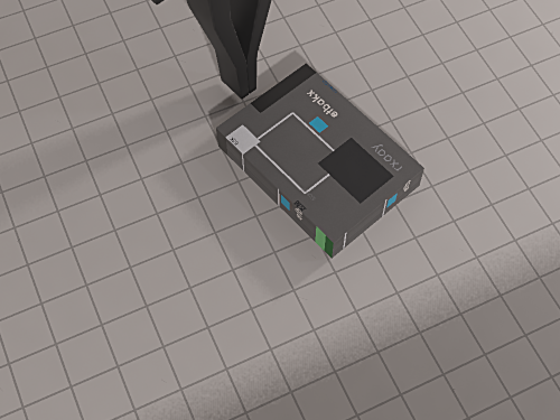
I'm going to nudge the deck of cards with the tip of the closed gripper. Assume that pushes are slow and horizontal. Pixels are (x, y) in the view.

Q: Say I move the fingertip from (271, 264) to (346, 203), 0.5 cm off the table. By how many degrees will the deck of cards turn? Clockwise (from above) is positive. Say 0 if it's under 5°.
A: -24
